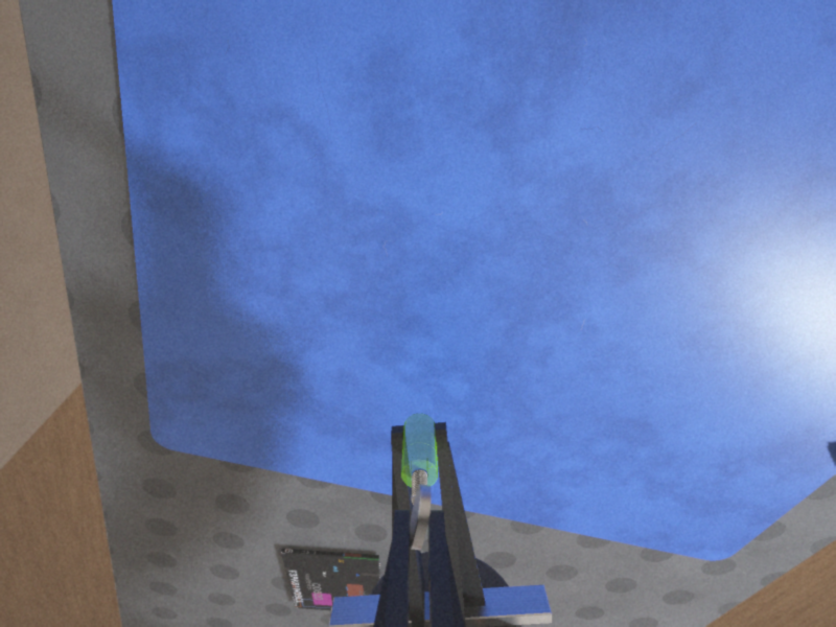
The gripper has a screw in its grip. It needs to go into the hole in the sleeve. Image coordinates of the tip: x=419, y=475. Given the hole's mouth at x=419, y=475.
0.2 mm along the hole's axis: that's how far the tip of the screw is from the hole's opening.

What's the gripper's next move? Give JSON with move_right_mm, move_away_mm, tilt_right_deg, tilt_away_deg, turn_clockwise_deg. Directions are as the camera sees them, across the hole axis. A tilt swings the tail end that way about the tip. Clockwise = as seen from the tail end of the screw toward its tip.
{"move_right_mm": 0.0, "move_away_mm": 0.0, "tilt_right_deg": 0, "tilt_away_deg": 0, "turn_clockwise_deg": 0}
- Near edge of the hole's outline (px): x=419, y=468
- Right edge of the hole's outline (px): x=428, y=475
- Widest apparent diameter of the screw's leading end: 15 px
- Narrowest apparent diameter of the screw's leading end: 12 px
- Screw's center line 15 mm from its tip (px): x=419, y=511
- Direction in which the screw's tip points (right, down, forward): [0.00, -0.36, 0.93]
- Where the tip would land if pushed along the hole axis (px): x=419, y=475
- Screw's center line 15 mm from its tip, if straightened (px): x=419, y=511
